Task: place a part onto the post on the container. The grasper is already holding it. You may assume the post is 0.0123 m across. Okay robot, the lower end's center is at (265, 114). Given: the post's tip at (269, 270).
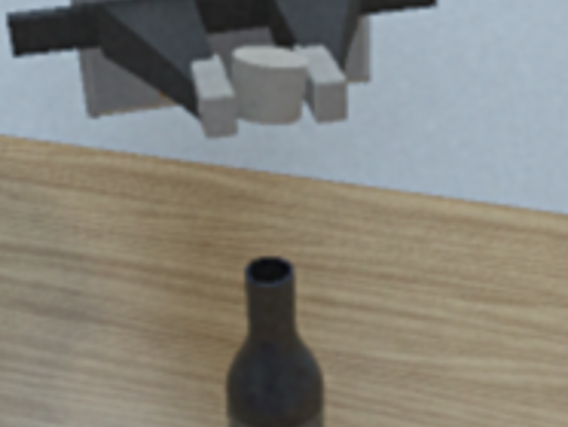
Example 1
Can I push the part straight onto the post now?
Not yet. Tilt the part's top 8° left and 13° toward the camera, pivoting on its lower end. Shift the part 0.6 mm left and 1.5 mm away from the camera. Then slide it straight on.
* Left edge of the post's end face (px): (243, 271)
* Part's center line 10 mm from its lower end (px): (269, 69)
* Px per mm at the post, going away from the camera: 2.6
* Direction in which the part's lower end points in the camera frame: [-0.11, 0.92, 0.37]
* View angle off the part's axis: 73°
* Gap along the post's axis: 43.5 mm
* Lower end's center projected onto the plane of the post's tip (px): (272, 274)
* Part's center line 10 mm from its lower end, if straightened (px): (263, 72)
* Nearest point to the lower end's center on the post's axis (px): (261, 110)
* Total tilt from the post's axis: 15°
